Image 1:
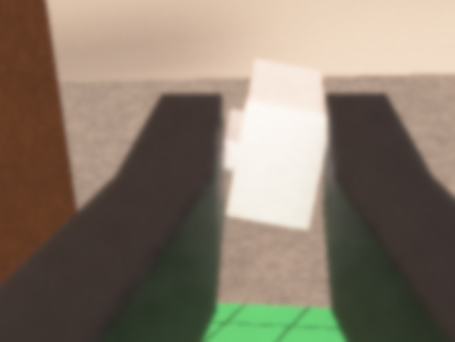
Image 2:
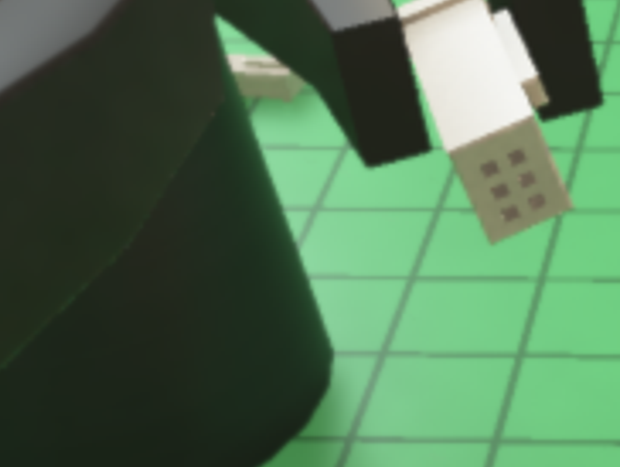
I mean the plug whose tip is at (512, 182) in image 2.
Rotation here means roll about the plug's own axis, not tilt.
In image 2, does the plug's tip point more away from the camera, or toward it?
Toward

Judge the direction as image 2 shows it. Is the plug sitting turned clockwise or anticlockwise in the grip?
Anticlockwise
